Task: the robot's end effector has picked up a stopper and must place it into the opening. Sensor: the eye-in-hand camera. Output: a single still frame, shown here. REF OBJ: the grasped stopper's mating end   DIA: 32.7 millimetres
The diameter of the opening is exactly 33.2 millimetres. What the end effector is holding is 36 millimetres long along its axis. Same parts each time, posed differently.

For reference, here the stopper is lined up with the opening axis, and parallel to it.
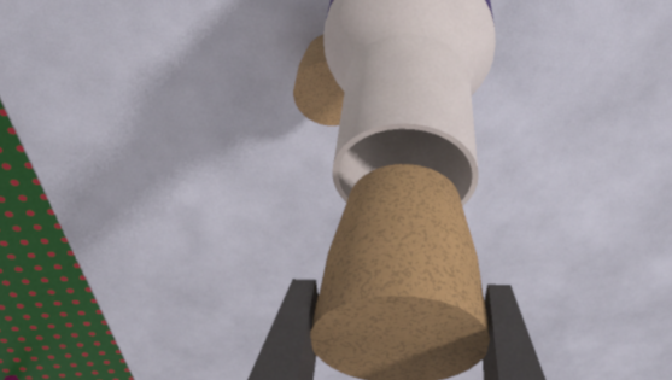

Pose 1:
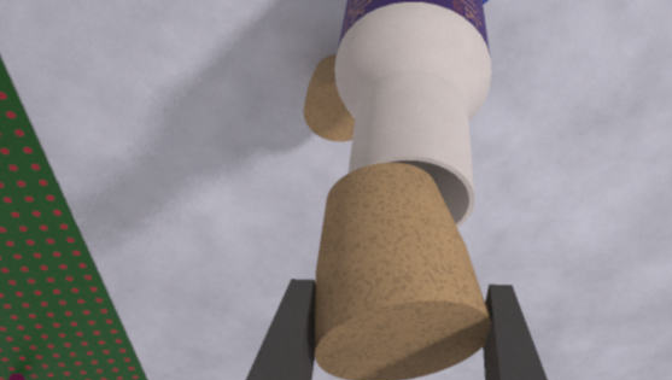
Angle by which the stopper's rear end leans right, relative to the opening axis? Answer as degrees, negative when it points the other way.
10
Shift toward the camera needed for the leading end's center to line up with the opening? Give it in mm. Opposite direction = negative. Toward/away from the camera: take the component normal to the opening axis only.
-19
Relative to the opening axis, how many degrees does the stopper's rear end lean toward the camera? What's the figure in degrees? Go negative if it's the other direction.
-3

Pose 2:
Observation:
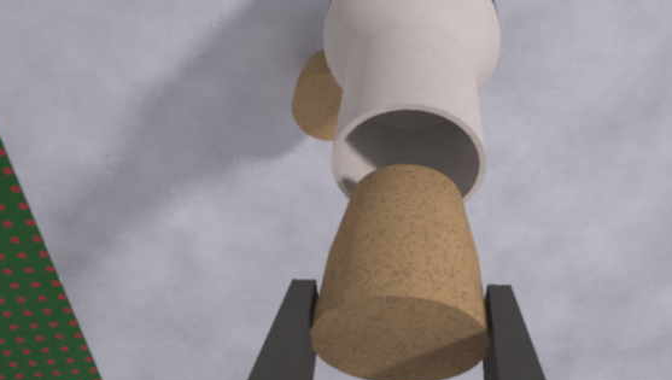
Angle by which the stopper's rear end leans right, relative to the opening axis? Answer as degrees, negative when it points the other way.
-1
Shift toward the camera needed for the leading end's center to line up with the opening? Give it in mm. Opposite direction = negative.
8
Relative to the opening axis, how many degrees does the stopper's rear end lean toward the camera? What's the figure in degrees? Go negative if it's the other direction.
-5

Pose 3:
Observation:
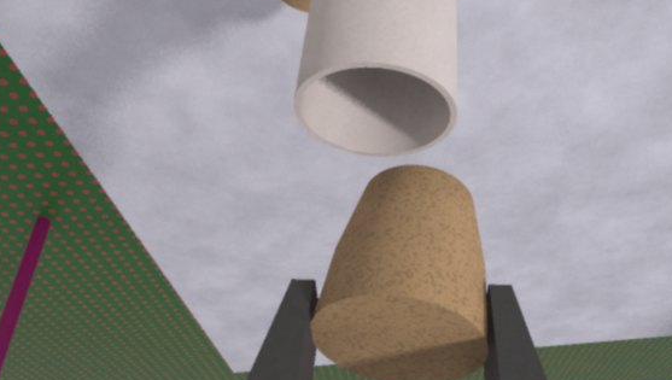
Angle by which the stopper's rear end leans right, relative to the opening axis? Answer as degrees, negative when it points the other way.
-6
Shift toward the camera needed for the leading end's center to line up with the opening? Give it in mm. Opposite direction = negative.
18
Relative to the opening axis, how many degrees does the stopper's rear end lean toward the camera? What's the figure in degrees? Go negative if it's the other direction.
14

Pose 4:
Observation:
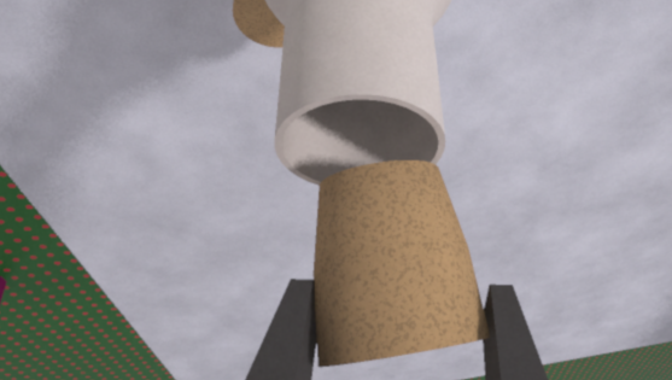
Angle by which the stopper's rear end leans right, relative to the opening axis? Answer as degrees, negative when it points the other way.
7
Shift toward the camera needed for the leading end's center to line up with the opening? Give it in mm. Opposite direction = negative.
6
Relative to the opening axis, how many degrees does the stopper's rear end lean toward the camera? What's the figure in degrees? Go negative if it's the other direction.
-17

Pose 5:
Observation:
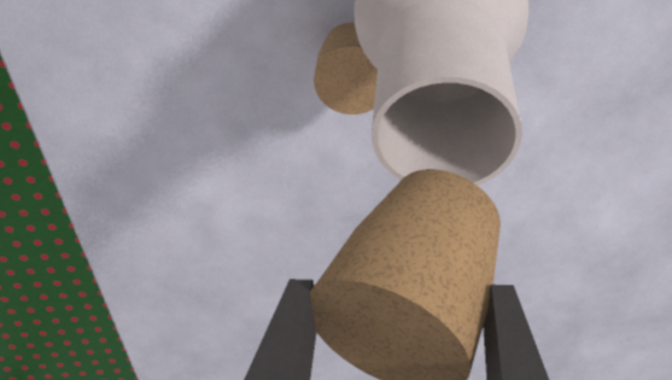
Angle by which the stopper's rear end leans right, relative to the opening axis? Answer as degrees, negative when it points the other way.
-21
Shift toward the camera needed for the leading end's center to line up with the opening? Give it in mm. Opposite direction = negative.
11
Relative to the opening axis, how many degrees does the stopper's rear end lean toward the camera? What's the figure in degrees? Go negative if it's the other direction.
2

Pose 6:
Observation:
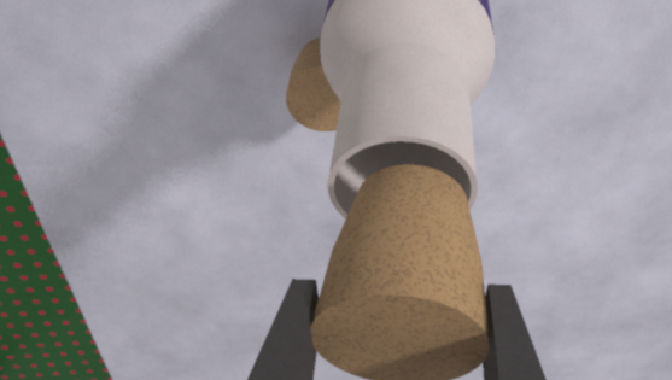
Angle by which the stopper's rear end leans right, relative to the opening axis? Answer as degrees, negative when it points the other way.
-3
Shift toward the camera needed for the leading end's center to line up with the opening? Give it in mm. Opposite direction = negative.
0

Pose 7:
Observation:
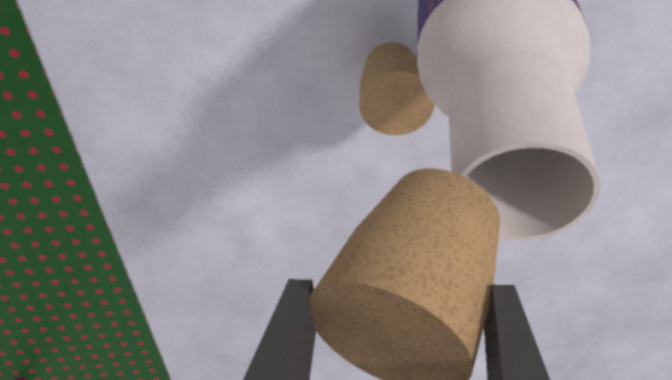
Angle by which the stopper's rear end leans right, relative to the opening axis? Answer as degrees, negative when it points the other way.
-20
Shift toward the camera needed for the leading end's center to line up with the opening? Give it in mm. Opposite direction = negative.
-5
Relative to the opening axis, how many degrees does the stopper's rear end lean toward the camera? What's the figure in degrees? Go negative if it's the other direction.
5
